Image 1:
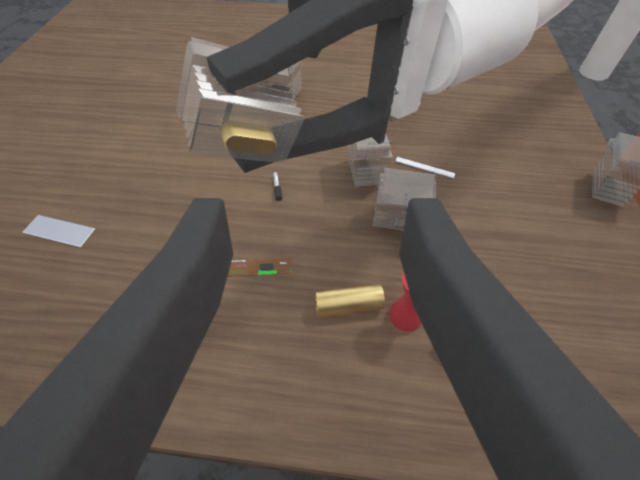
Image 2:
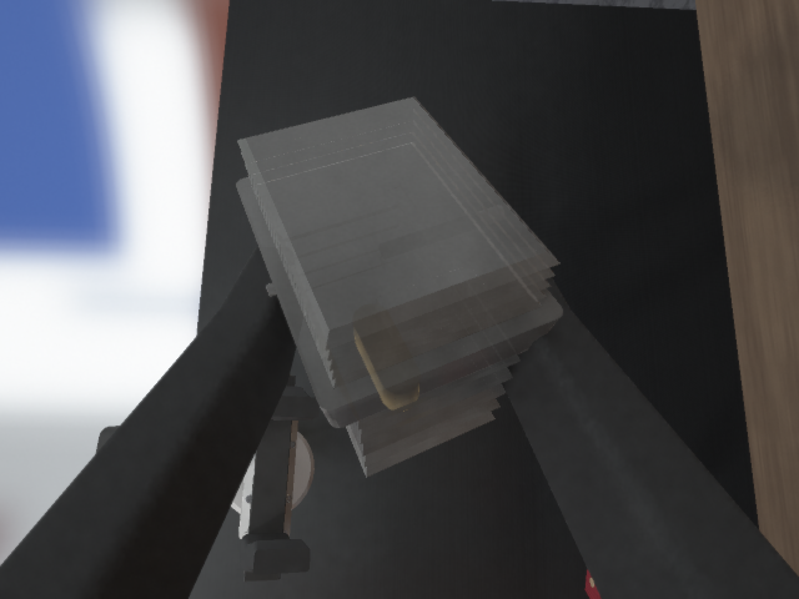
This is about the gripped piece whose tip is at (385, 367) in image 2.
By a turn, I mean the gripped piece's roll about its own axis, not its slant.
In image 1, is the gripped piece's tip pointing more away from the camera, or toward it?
Toward
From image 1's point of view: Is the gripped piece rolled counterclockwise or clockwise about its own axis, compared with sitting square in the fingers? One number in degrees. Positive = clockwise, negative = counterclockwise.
24
